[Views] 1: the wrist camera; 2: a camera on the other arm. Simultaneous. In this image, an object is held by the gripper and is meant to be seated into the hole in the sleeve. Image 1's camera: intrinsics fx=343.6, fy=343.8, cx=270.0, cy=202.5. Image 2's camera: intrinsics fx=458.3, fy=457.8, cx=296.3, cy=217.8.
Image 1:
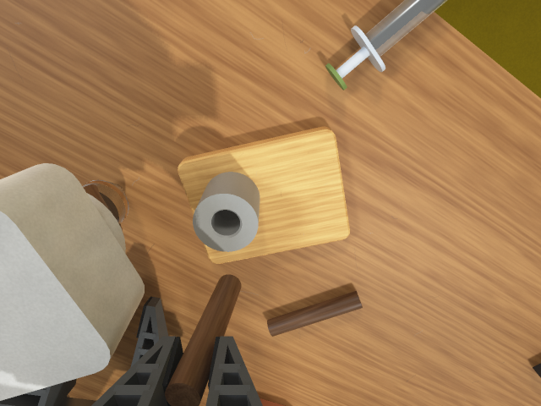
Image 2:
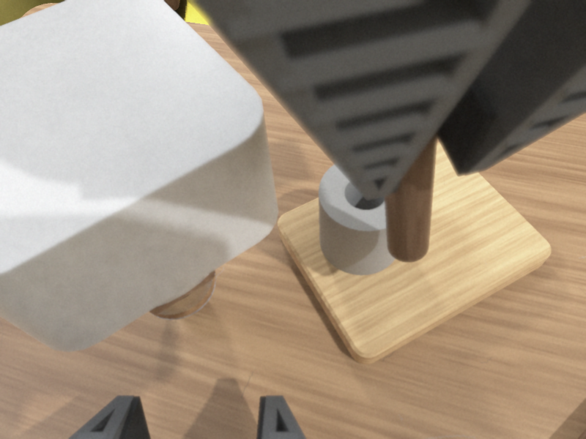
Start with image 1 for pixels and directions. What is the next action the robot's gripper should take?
Swing the object's rear end 8 degrees right and 3 degrees to the far side, pivoting on its tip. Shift the object 6.3 mm left and 21.4 mm to the near side. Then guide it straight in.
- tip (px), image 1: [229, 284]
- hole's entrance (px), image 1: [225, 223]
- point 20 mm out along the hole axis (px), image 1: [218, 252]
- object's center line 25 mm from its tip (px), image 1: [211, 328]
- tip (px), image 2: [407, 244]
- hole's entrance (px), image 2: [365, 191]
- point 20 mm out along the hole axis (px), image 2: [371, 138]
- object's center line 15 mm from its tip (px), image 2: [408, 204]
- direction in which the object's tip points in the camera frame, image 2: [0.19, 0.58, 0.79]
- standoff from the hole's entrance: 7.8 mm
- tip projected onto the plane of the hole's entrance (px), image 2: [402, 261]
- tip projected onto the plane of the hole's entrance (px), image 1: [231, 272]
